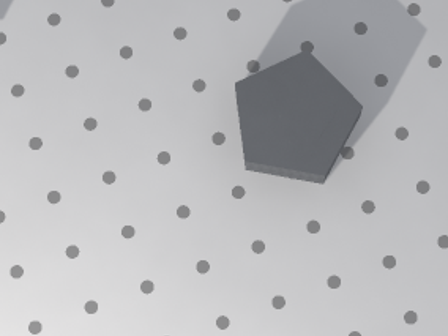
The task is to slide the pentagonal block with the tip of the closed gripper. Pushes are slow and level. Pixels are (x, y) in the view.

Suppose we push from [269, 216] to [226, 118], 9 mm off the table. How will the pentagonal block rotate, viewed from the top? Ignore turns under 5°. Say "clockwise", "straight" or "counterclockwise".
clockwise
